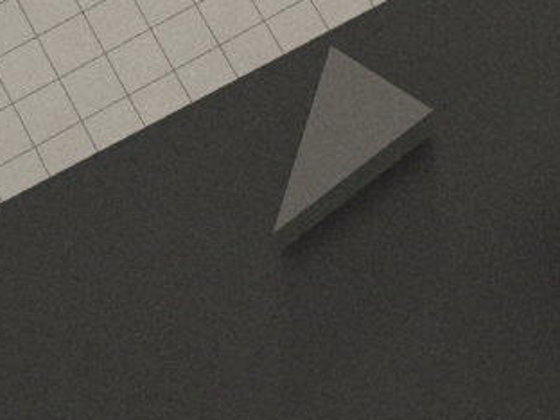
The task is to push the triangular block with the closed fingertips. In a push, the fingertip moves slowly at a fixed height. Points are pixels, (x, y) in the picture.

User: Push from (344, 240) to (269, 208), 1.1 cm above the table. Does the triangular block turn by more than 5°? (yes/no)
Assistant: yes
